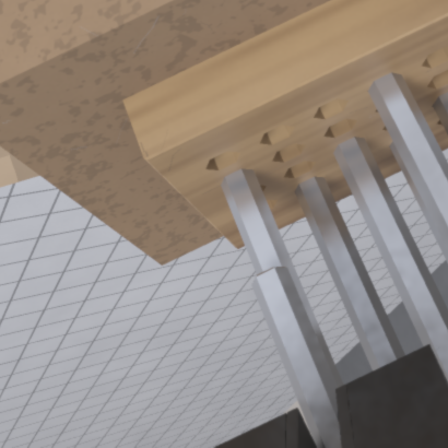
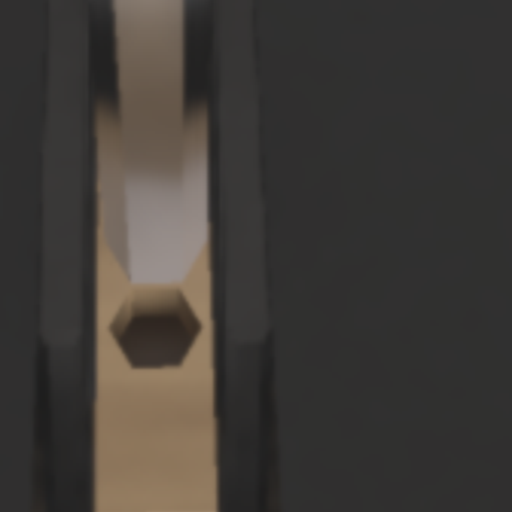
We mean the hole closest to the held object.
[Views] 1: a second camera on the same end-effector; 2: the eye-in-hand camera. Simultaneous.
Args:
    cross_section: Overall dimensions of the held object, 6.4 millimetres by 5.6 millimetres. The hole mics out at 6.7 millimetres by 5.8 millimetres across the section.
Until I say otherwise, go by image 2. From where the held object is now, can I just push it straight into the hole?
Yes. It's lined up and straight, so guide it straight in.

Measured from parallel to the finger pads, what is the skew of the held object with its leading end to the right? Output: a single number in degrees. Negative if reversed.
0

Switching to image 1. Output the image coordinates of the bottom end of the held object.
(268,274)

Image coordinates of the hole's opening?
(223,160)

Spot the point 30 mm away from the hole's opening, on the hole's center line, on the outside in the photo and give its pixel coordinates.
(289,323)

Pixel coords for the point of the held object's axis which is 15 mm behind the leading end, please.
(304,362)

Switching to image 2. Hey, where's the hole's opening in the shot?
(155,327)

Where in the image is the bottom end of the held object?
(156,241)

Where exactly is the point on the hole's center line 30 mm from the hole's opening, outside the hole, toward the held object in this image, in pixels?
(154,201)

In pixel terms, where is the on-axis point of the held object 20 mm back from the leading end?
(153,142)

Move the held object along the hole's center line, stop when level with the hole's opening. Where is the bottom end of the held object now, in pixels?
(156,327)

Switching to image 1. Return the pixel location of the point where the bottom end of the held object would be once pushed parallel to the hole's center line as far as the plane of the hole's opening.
(222,161)
